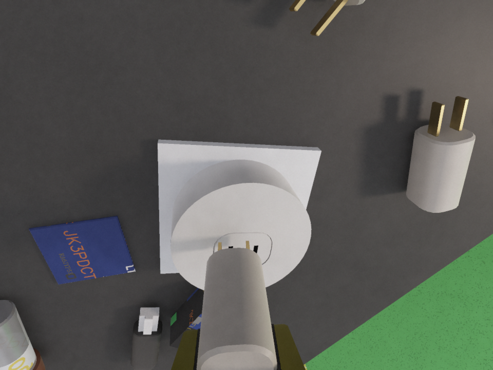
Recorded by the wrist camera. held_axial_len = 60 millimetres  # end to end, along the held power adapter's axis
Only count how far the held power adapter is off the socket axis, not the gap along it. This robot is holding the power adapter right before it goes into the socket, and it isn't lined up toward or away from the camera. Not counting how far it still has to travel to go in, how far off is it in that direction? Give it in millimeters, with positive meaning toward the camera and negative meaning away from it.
+8 mm

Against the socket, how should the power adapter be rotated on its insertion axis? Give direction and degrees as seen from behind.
Clockwise 8.0°

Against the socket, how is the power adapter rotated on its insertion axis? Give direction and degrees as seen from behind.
Anticlockwise 8.0°

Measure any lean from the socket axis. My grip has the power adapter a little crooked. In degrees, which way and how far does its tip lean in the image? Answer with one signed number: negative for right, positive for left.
-6.8°

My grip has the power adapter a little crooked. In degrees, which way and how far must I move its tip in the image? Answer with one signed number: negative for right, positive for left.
6.8°

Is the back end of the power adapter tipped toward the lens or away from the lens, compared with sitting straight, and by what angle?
Toward the lens, 5.2°

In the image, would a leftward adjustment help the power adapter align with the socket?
No

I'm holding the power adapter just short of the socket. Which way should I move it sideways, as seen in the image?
Right.
